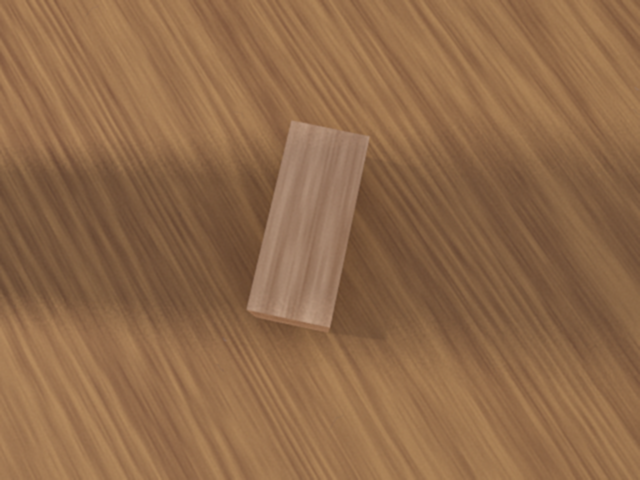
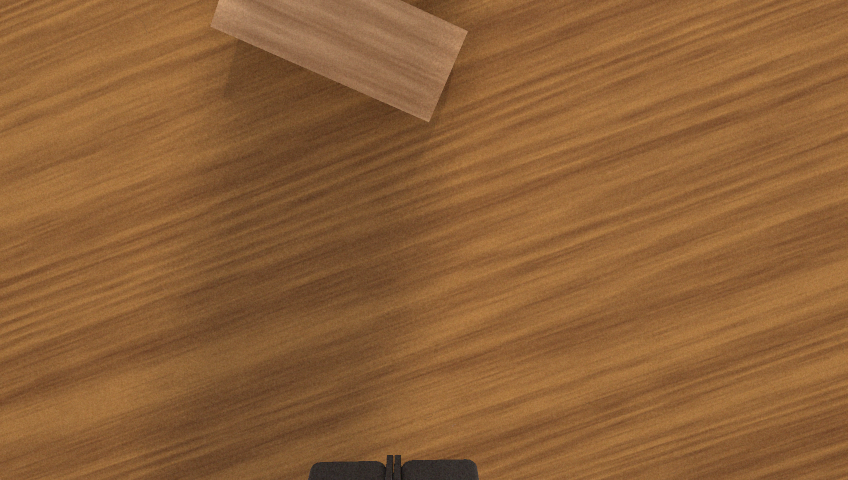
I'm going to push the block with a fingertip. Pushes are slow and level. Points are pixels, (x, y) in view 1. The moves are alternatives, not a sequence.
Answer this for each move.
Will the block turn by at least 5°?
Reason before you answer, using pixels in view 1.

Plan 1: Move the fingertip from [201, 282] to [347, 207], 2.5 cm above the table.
Center of mass: [310, 230]
The line of the push goes through the center of mass.
The fingertip meets that side 40° from head-on, so it slides along it, and the force ends up right of the center of mass.
That turns it counterclockwise.
Answer: Yes.

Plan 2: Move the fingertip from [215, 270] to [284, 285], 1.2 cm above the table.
Center of mass: [310, 230]
Looking along the push, its line passes 2.3 cm right of the center of mass.
Pushing on the right turns it counterclockwise.
Answer: Yes.

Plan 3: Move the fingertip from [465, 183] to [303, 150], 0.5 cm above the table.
Center of mass: [310, 230]
Looking along the push, its line passes 3.7 cm right of the center of mass.
Pushing on the right turns it counterclockwise.
Answer: Yes.

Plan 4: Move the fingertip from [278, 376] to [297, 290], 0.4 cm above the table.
Center of mass: [310, 230]
Looking along the push, its line passes 0.1 cm left of the center of mass.
That leaves almost no lever to turn it.
Answer: No.

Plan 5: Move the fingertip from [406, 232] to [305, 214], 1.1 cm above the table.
Center of mass: [310, 230]
Looking along the push, its line passes 0.8 cm right of the center of mass.
Pushing on the right turns it counterclockwise.
Answer: Yes.

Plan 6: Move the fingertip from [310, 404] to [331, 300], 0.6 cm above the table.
Center of mass: [310, 230]
Looking along the push, its line passes 1.4 cm right of the center of mass.
Pushing on the right turns it counterclockwise.
Answer: Yes.
